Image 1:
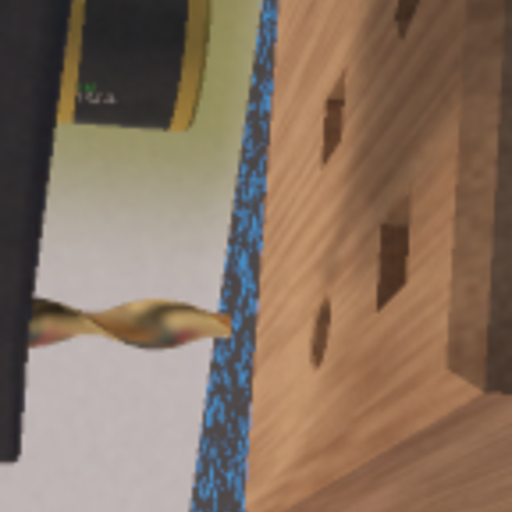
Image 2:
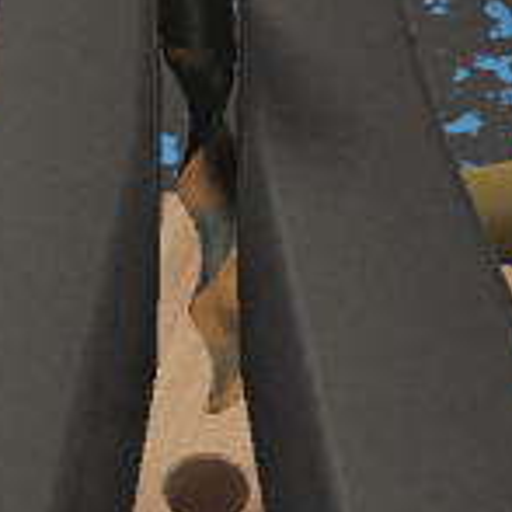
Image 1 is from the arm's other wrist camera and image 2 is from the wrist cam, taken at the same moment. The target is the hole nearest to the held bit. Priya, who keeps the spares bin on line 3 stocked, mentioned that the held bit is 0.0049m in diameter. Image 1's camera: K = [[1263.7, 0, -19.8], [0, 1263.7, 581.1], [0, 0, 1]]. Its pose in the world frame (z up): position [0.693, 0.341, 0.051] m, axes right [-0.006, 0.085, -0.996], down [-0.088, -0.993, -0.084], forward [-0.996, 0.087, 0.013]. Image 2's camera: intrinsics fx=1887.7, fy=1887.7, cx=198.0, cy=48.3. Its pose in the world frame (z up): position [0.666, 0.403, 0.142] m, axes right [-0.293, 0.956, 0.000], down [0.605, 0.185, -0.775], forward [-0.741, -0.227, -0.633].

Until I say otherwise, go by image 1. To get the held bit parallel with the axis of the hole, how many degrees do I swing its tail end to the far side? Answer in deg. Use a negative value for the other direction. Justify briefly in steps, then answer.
If it were straight, the held bit would be seen about 81° from end-on
It's seen about 80° from end-on
Its tail end leans 81 - 80 = 1° to the near side, so its leading end points to the far side
Answer: 1
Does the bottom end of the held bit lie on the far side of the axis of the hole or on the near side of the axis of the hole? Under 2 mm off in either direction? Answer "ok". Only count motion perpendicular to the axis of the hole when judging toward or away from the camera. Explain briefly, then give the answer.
Image 1: leading end at [226, 325], hole at [319, 331]
Image 2: leading end at [228, 394], hole at [207, 489]
Let g be the gap along the axis, d the offset away from image 1's camera, and s the offset downward in image 1
s ≈ 0.1 mm
In image 1 it looks 8.6 mm out along the axis: 0.97 g + 0.23 d = 8.6
In image 2 it looks 1.5 mm across the axis (right is positive): 0.56 d - 0.83 s = 1.5
Solving: g = 8.2 mm, d = 2.8 mm
Answer: far side
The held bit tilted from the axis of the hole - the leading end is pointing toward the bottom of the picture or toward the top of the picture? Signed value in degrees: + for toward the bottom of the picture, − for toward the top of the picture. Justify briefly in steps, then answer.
Leading end at [226, 325]
10 mm back along its center line: [121, 323]
If it were straight, that would be at [121, 316]
The difference has a component of 7.0 px toward the bottom of the picture
At about 10.79 px/mm, that's 7.0 / 10.79 = 0.6 mm
Its tail end leans asin(0.6 / 10) = 3° that way, so its leading end points toward the top of the picture
Answer: -3
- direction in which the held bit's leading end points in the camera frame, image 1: [1.00, 0.02, 0.00]
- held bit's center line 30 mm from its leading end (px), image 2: [201, 86]
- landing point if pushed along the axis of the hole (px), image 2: [227, 463]
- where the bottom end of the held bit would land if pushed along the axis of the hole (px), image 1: [312, 332]
